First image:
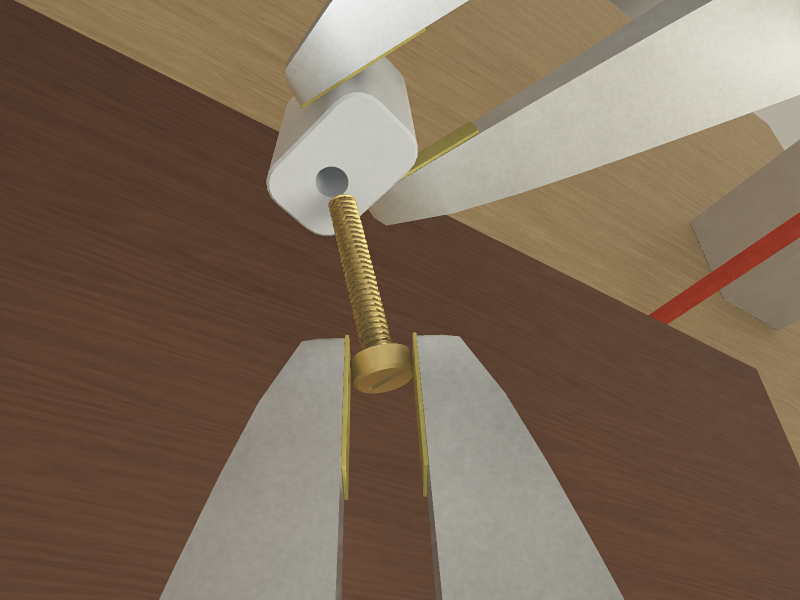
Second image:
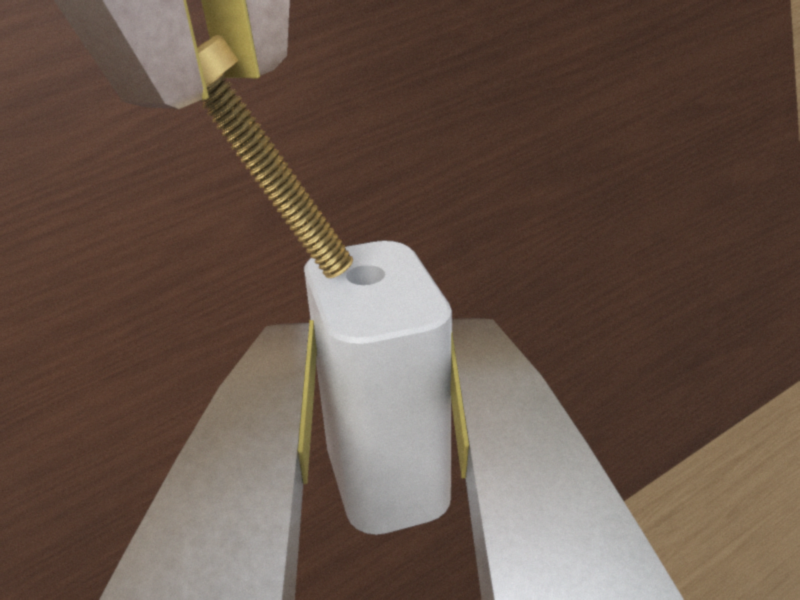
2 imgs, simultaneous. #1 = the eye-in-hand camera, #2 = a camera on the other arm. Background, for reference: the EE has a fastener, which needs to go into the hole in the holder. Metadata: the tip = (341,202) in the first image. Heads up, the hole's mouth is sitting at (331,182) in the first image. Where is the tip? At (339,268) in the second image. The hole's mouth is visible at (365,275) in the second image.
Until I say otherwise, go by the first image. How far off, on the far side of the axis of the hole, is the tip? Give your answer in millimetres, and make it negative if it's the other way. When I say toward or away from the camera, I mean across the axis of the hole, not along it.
3.7

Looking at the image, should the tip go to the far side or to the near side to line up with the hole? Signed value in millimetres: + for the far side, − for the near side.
-3.7

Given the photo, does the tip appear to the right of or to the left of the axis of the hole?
right

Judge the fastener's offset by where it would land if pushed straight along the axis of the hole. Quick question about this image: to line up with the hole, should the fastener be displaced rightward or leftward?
It should be displaced leftward.

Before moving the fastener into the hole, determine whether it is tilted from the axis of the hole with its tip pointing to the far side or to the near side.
near side

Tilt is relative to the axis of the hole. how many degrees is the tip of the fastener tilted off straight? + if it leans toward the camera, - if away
+25°

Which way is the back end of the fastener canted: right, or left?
It's canted right.

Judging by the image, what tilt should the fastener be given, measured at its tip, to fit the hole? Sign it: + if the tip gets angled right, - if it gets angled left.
13°

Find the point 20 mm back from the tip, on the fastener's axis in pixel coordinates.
(361,282)

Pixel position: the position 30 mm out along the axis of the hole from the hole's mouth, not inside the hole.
(326,253)

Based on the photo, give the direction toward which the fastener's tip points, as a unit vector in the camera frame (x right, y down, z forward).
[-0.23, -0.84, 0.49]

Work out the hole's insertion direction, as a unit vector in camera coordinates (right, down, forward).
[-0.05, -0.55, 0.84]

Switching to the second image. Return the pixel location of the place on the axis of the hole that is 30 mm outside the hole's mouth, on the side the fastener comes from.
(353,103)

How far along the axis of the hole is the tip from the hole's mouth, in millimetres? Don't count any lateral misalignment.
1.4 mm

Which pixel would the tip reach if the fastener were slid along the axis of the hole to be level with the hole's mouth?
(340,275)

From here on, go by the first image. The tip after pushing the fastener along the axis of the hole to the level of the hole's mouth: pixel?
(342,199)
